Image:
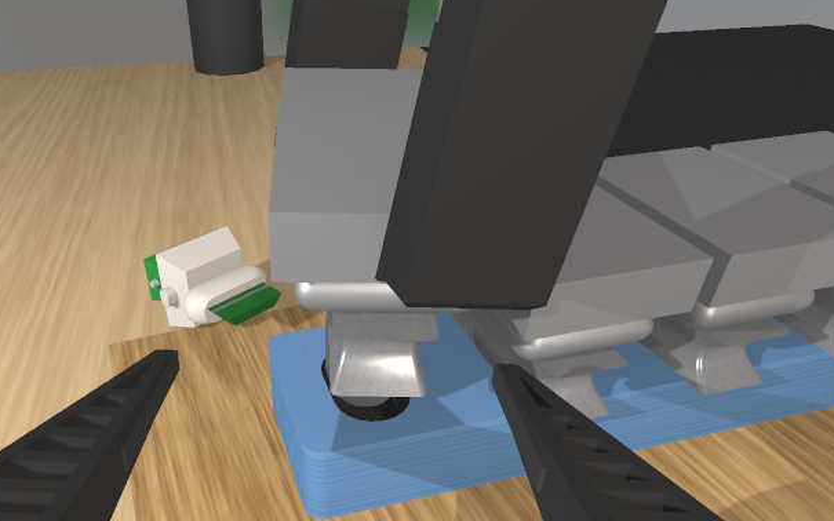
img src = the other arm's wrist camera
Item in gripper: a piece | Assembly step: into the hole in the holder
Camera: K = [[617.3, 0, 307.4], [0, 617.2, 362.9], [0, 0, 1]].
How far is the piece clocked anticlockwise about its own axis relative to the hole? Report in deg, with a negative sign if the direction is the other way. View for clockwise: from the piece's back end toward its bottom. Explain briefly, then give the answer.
Across its bottom, its midline runs from (333, 371) to (391, 372)
Matched to the hole, that would run from (334, 377) to (390, 367)
So it's rolled about 15° clockwise
Answer: -15
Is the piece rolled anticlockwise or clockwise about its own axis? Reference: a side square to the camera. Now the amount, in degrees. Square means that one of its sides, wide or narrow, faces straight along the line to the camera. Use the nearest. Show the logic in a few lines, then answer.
Across its bottom, its midline runs from (333, 371) to (391, 372)
Square to the camera, that would run from (334, 369) to (391, 375)
So it's rolled about 7° anticlockwise
Answer: anticlockwise, 7°
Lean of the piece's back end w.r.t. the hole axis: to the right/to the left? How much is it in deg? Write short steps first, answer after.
Bottom at (362, 372)
50 mm back along its center line: (380, 202)
If it were straight, that would be at (370, 187)
The difference has a component of 10.9 px to the right
At about 4.86 px/mm, that's 10.9 / 4.86 = 2.2 mm
Its back end leans asin(2.2 / 50) = 3° that way, so its bottom points to the left
Answer: right, 3°
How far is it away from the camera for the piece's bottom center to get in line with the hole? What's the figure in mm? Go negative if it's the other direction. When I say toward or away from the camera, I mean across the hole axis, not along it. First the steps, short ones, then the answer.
Bottom at (362, 372), hole at (364, 381)
Gap along the axis ≈ 5.7 mm
Pushed straight in, it lands at (362, 388)
Its miss has a component of 7.4 px nearer to the camera
Scale that way ≈ 2.4 px/mm
Offset = 7.4 / 2.4 = 3.1 mm
Answer: 3.1
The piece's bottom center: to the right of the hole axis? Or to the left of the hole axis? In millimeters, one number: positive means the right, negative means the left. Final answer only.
-0.5
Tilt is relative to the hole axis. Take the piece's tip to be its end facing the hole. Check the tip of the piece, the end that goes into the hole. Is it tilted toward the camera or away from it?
Away from it
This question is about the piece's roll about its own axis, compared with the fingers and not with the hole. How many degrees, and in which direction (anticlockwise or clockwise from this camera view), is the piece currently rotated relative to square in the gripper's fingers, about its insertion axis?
16°, clockwise
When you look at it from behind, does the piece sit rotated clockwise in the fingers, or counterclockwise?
clockwise
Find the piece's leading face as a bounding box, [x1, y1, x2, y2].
[333, 341, 392, 406]
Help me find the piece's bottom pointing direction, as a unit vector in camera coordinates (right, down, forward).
[-0.01, 0.70, 0.71]
